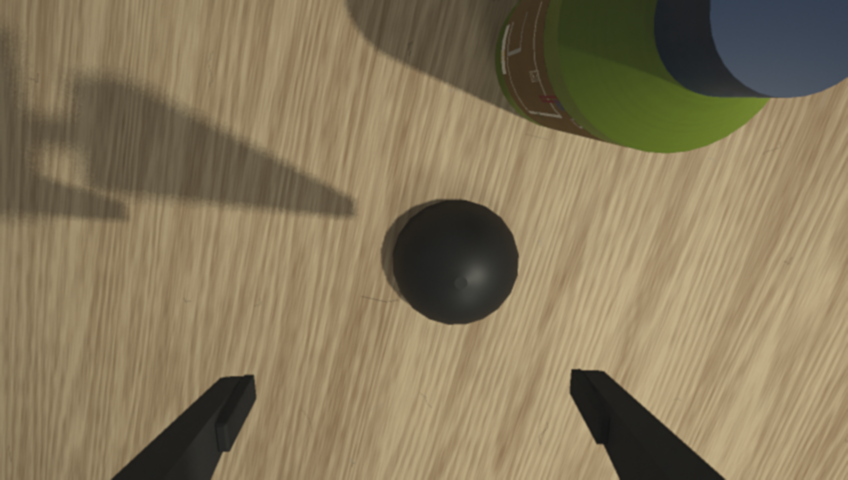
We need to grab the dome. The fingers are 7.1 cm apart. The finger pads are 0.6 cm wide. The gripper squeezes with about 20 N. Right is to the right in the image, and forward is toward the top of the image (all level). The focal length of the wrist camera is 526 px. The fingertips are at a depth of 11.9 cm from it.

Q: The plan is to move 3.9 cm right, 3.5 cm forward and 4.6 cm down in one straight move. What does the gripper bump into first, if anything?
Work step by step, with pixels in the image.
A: Path of the gripper's tip: [413, 383] to [544, 194]
Height above the table: 9.9 cm to 5.3 cm
Nothing is in the way.
Answer: Nothing

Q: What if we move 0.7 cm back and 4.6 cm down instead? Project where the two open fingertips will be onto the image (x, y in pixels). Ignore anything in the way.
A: [299, 326] and [525, 323]

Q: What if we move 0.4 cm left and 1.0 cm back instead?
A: [243, 426] and [550, 420]

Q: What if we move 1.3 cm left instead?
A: [198, 386] and [513, 381]
